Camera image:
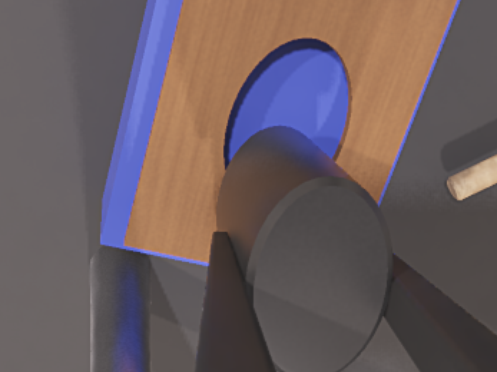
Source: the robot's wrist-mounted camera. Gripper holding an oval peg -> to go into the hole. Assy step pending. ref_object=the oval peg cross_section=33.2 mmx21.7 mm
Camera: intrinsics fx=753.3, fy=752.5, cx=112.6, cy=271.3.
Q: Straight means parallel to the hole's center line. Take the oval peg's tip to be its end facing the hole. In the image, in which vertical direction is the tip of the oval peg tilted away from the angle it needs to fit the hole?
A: Down

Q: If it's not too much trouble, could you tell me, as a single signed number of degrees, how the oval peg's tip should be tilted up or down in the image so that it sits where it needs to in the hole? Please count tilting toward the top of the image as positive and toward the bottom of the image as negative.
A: +3°

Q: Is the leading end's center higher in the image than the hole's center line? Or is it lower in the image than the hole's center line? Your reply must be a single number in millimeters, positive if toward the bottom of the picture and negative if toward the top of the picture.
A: 14.9

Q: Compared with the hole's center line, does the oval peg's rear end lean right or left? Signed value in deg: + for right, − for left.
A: 0

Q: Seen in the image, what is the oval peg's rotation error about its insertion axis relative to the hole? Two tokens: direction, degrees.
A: anticlockwise 12
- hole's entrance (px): [286, 130]
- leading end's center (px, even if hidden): [271, 208]
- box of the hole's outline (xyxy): [223, 37, 351, 213]
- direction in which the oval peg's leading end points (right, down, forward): [0.01, -0.37, 0.93]
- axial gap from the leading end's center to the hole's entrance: 3.2 mm
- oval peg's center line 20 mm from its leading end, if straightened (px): [292, 249]
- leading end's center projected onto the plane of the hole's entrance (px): [268, 203]
